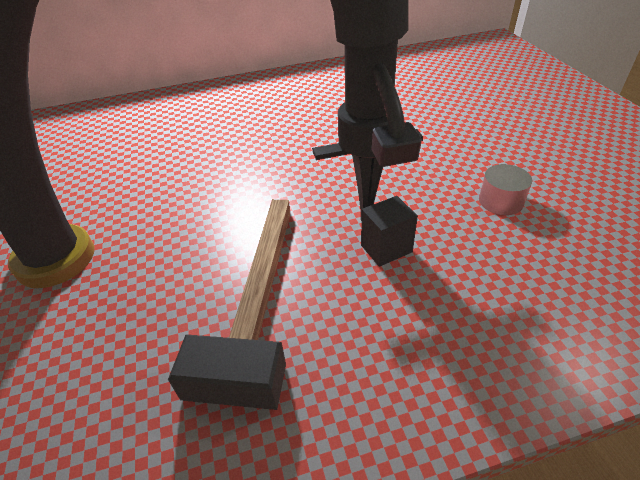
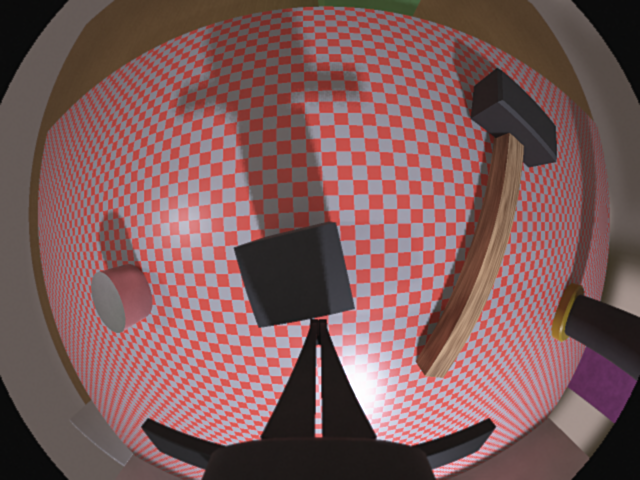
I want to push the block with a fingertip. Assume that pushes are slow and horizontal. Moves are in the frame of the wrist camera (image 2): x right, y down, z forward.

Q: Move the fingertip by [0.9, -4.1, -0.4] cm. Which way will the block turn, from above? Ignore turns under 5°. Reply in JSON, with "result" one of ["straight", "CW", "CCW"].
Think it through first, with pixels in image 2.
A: The push goes from [318, 323] to [332, 268].
In image 2, it goes mostly up.
The center of mass is at [299, 265]. Projected to the push's height, it's at [302, 259].
The push's line passes right of the center of mass.
Pushing up, right of the center of mass, turns it counterclockwise.
Answer: {"result": "CCW"}
